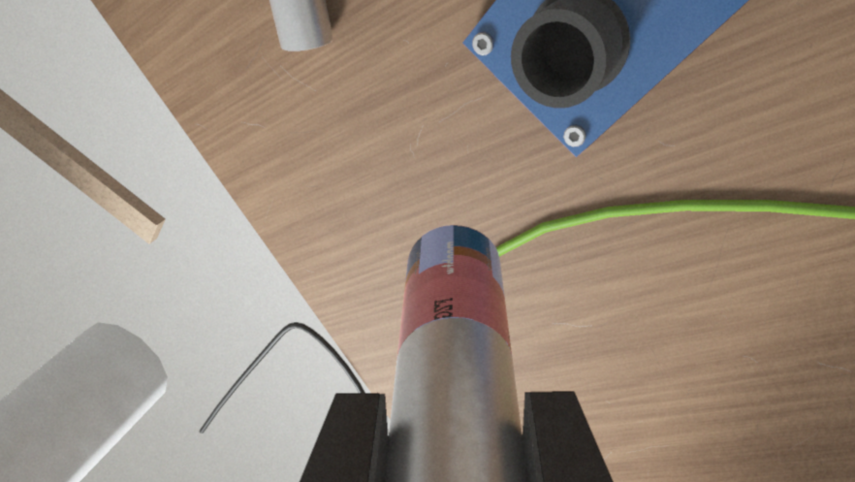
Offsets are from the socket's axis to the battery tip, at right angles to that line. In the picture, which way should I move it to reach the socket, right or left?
left
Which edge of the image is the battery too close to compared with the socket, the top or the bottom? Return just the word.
bottom
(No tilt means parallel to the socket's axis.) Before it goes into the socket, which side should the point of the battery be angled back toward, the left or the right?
It should be angled back toward the right.
